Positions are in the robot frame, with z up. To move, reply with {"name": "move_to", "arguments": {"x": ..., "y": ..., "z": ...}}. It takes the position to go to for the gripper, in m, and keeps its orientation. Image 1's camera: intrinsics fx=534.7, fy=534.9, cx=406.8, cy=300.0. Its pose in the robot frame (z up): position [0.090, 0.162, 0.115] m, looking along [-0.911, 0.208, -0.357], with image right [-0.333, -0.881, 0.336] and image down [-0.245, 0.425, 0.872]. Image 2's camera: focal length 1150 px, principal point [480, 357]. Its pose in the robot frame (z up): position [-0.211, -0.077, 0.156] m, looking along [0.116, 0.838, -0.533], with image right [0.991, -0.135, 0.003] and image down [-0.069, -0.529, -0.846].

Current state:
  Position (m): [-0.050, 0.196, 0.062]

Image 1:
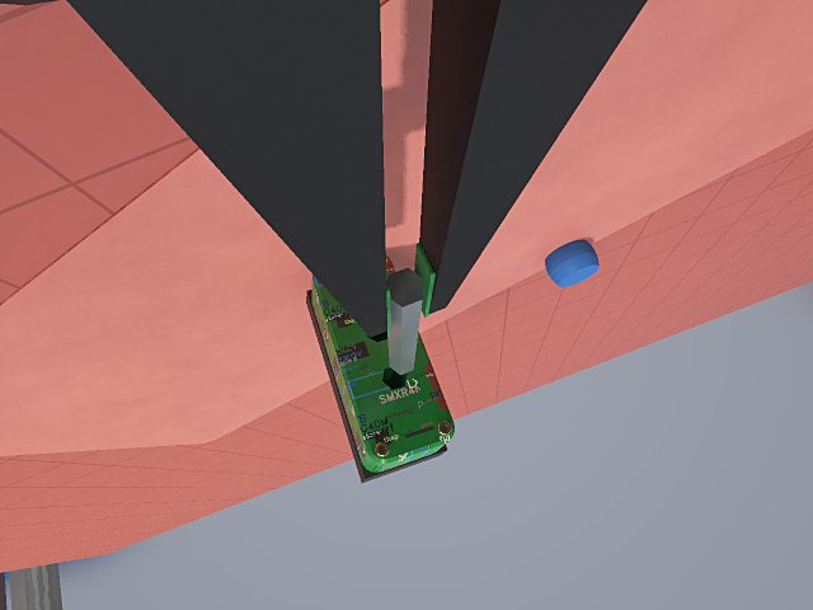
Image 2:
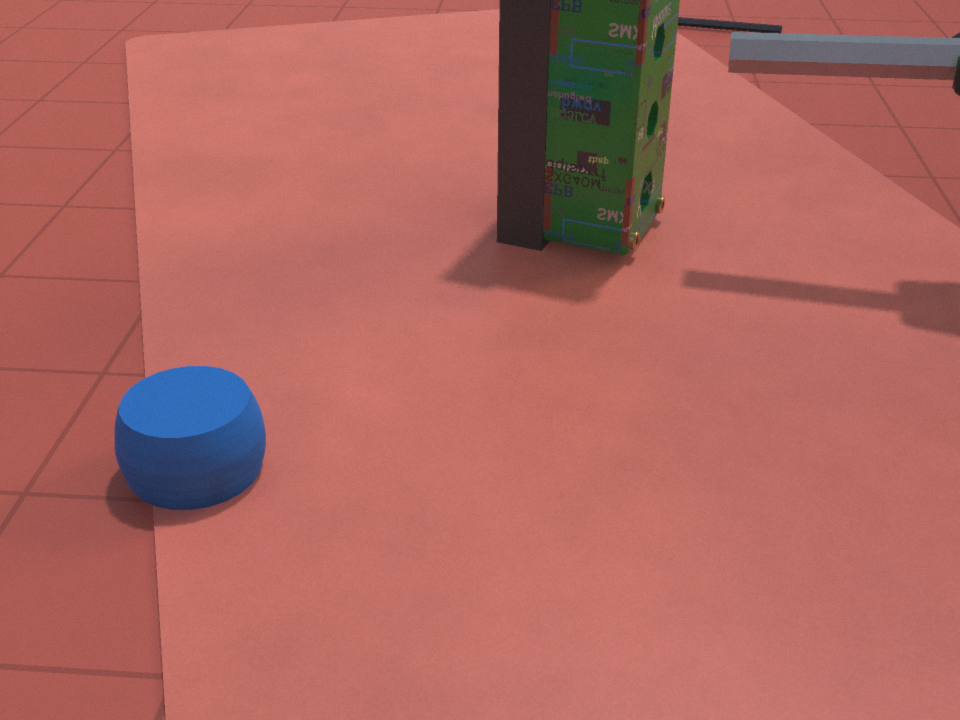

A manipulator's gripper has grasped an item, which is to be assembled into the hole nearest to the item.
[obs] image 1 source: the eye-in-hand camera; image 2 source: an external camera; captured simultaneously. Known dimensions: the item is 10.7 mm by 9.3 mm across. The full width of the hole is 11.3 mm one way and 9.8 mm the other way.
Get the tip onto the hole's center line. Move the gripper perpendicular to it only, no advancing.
{"name": "move_to", "arguments": {"x": -0.050, "y": 0.196, "z": 0.062}}
